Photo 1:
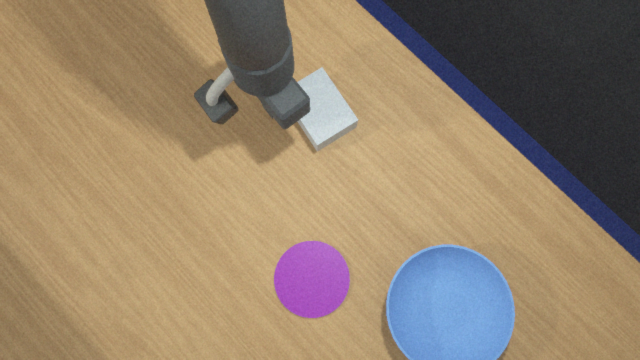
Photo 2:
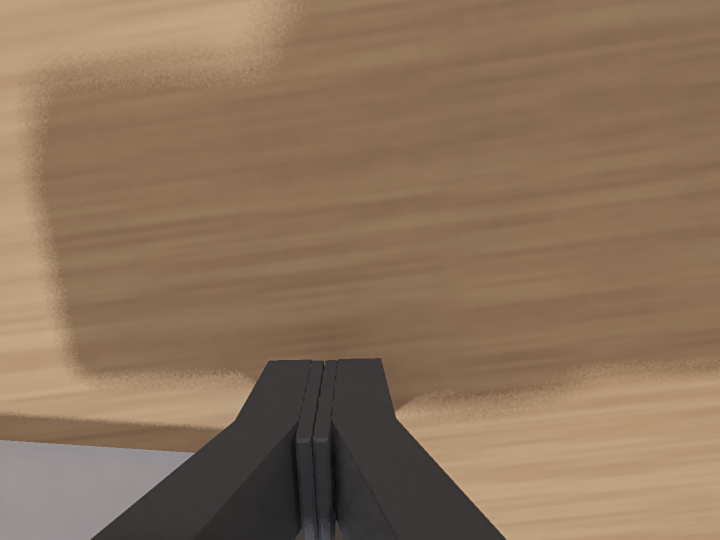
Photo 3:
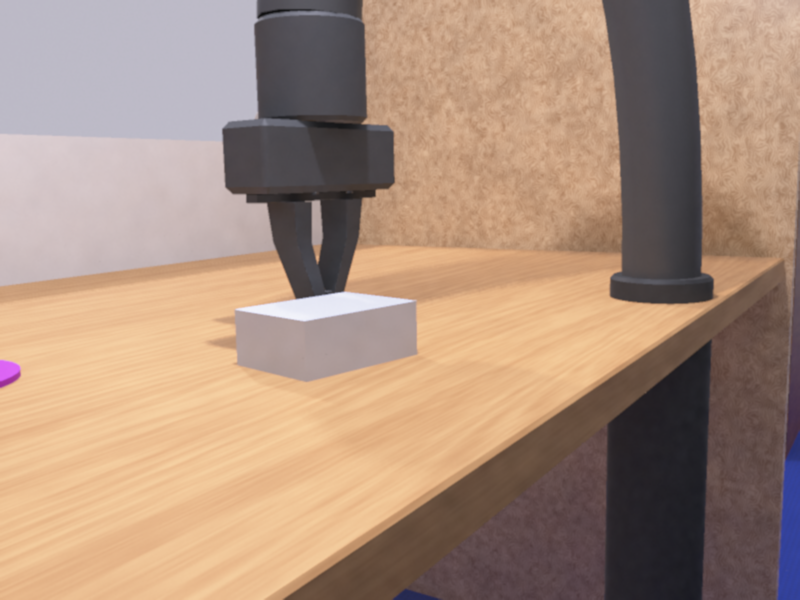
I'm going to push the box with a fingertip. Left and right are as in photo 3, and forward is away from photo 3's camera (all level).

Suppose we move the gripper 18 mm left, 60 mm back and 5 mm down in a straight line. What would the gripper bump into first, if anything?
The box
